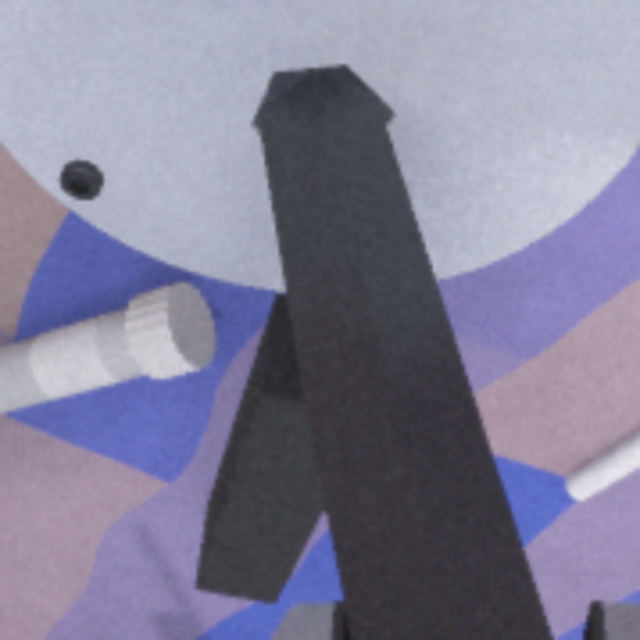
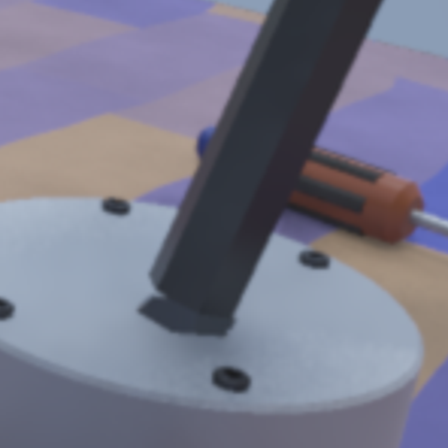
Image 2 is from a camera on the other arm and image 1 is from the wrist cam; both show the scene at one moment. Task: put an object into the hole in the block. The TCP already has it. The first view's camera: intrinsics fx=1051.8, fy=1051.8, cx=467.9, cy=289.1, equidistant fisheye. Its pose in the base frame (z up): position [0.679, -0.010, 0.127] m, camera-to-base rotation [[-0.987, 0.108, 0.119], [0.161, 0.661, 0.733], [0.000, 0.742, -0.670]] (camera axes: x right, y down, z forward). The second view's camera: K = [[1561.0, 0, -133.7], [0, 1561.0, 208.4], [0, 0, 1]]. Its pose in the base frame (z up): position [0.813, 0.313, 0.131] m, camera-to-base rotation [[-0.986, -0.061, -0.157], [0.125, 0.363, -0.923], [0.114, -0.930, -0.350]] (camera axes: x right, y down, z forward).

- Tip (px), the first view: (319, 128)
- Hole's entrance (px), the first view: (322, 119)
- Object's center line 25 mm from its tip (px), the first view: (350, 260)
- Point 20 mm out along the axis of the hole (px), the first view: (304, 230)
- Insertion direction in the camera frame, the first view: [0.00, -0.74, 0.67]
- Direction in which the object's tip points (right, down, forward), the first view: [-0.24, -0.68, 0.69]
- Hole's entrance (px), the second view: (186, 315)
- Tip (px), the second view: (189, 296)
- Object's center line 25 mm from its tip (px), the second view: (248, 170)
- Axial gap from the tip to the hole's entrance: 3.1 mm
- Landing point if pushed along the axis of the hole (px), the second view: (186, 312)
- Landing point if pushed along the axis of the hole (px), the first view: (322, 113)
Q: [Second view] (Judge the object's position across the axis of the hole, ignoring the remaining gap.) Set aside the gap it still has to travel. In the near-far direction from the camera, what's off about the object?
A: It's too far from the camera.
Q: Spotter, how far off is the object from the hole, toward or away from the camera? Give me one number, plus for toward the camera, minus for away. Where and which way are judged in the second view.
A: -1.1 mm
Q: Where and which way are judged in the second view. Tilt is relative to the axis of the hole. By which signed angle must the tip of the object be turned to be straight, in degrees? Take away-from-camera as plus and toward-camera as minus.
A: +7°
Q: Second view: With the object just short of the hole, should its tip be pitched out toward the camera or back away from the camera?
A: Back away from the camera
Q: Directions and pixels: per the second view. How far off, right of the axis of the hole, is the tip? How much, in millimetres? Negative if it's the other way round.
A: -0.1
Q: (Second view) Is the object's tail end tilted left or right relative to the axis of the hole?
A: Right
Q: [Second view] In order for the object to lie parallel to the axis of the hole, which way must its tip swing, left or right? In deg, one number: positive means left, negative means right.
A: -13
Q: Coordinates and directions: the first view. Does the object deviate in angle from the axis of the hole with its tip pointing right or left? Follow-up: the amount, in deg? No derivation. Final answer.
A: 13° left
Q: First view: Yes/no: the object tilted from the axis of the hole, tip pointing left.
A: Yes
